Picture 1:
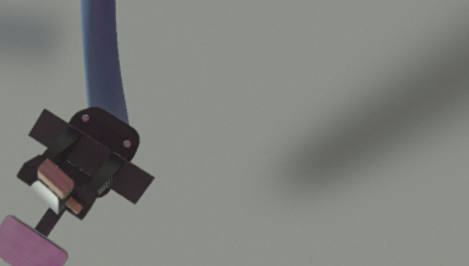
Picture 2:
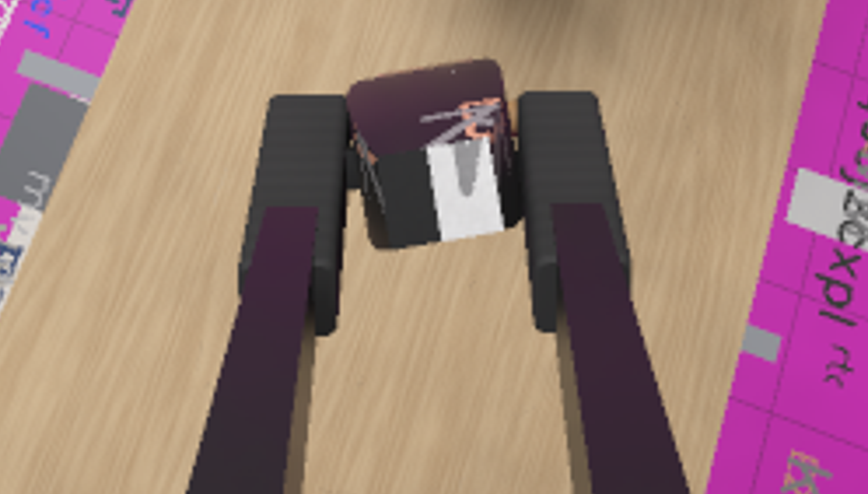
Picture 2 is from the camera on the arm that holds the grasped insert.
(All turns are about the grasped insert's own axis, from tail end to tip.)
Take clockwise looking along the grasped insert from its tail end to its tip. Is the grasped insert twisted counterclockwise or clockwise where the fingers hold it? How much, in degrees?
Counterclockwise, 9 degrees
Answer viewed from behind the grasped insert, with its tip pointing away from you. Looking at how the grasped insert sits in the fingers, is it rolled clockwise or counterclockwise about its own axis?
Counterclockwise
